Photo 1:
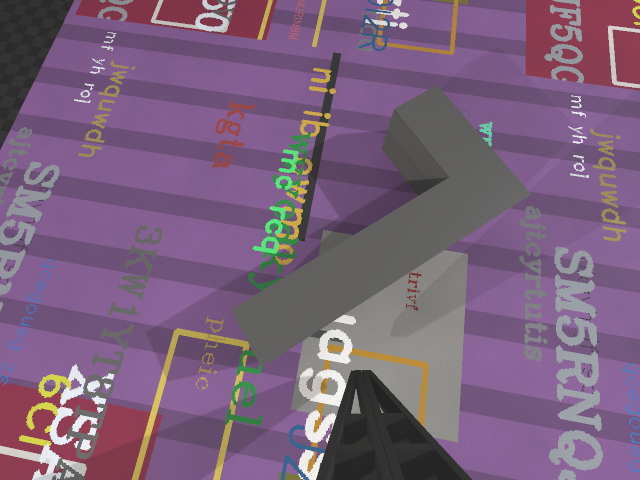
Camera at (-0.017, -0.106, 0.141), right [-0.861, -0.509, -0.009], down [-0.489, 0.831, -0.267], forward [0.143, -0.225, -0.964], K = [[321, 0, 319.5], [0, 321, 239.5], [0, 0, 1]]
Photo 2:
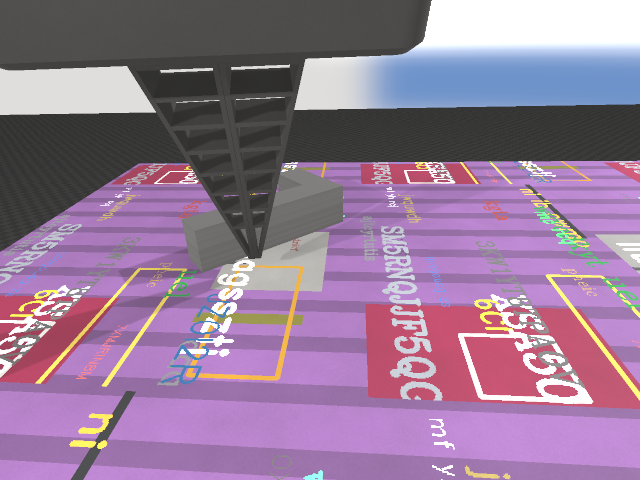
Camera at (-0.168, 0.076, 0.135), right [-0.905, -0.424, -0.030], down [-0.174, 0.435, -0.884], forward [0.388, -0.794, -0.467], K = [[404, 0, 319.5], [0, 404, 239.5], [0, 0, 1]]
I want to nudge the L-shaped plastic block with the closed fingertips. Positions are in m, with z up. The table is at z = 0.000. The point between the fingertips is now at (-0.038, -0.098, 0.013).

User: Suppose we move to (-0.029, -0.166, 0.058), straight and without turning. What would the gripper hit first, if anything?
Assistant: Nothing
